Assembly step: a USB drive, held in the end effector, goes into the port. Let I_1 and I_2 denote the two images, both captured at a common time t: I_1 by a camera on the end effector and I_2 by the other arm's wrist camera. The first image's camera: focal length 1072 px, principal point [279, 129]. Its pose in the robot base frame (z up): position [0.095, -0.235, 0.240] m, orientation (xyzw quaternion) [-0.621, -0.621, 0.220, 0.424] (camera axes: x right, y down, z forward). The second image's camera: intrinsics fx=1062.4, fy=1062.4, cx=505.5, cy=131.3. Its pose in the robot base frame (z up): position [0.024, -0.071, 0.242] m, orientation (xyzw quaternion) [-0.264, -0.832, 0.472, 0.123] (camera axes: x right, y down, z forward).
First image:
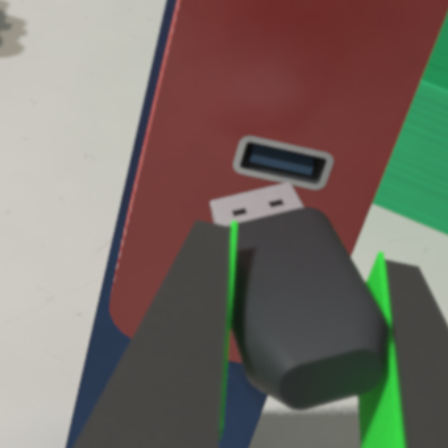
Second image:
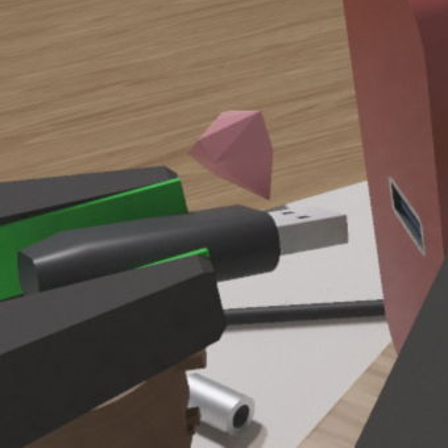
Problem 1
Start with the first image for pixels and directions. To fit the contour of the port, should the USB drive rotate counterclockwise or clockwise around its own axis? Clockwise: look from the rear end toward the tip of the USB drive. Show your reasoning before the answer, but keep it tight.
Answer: Across its tip, its midline runs from [212, 214] to [292, 194]
Matched to the port, that would run from [212, 199] to [291, 209]
So it's rolled about 22° counterclockwise
Answer: clockwise

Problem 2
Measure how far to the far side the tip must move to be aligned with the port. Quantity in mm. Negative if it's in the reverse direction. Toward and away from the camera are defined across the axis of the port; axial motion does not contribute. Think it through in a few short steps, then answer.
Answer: The first image: tip at [252, 204], port at [283, 163]
The second image: tip at [330, 223], port at [406, 215]
Let g be the gap along the axis, d the offset away from the first image's camera, and s the offset to the right in the first image
s ≈ -4.3 mm
In the first image it looks 6.0 mm out along the axis: 0.59 g + 0.81 d + 0.02 s = 6.0
In the second image it looks 11.6 mm out along the axis: 0.97 g + 0.1 d - 0.22 s = 11.6
Solving: g = 11.0 mm, d = -0.5 mm
Answer: 0.5

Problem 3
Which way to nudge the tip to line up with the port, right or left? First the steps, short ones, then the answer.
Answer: Tip at [252, 204], port at [283, 163]
Gap along the axis ≈ 11.1 mm
Pushed straight in, it lands at [254, 159]
Its miss has a component of 28.4 px left
Scale that way ≈ 6.54 px/mm
Offset = 28.4 / 6.54 = 4.3 mm
Answer: right

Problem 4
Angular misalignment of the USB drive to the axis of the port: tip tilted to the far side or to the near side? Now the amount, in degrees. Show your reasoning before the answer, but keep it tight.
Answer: Tip at [252, 204]
30 mm back along its center line: [301, 312]
If it were straight, that would be at [244, 357]
The difference has a component of 37.8 px to the near side
At about 6.0 px/mm, that's 37.8 / 6.0 = 6.3 mm
Its rear end leans asin(6.3 / 30) = 12° that way, so its tip points to the far side
Answer: far side, 12°

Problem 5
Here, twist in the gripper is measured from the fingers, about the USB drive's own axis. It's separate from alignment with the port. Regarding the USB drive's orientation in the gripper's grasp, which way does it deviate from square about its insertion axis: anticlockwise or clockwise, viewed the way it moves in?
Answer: Anticlockwise

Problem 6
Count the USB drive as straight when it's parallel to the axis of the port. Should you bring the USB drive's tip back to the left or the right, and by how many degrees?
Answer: The right, 13°
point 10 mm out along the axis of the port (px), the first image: [282, 203]
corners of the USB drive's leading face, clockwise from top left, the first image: [209, 200], [290, 181], [294, 208], [214, 227]
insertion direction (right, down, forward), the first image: [0.01, -0.56, 0.83]
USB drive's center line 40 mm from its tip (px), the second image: [58, 271]
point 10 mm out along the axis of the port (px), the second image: [345, 234]
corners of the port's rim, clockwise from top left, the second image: [390, 181], [420, 223], [423, 251], [394, 208]
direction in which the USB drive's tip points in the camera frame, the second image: [0.80, -0.11, 0.59]
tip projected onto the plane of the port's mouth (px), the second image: [397, 203]

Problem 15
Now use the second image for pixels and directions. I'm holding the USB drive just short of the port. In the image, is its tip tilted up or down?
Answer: Down

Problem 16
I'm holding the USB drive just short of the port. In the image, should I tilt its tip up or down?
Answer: Up

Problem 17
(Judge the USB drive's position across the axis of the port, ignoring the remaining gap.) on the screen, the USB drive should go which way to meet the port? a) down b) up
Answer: a

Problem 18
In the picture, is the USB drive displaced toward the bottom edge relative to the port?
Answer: No
